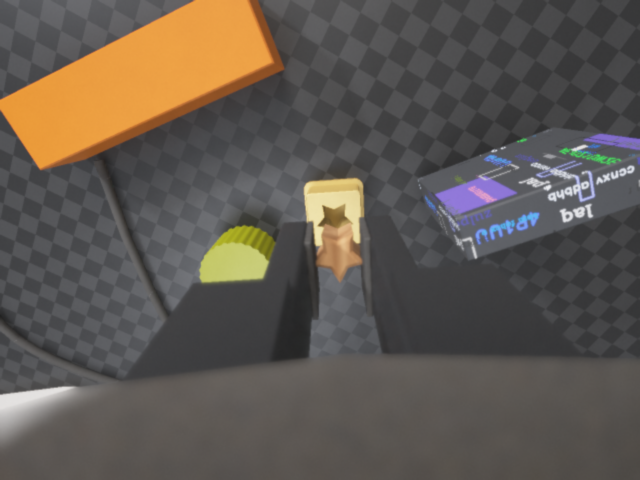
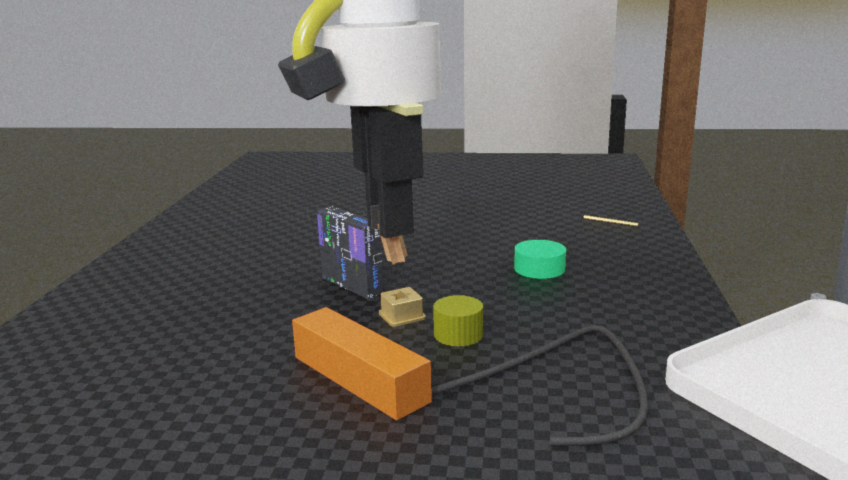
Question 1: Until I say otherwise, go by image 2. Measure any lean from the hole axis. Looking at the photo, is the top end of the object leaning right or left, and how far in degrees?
Left, 12°

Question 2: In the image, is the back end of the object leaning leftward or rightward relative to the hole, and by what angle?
Leftward, 12°

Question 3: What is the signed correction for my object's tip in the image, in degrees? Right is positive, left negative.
-12°

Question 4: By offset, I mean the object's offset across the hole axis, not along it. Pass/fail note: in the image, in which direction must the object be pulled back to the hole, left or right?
Right

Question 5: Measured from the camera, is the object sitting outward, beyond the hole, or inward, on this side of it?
Outward

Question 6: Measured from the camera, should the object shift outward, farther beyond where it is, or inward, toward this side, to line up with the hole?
Inward

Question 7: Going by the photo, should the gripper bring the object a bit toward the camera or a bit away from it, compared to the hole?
A bit toward the camera, 1.3 mm.

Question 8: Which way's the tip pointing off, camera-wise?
Away from the camera.

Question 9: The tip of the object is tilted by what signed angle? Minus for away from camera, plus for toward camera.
-5°
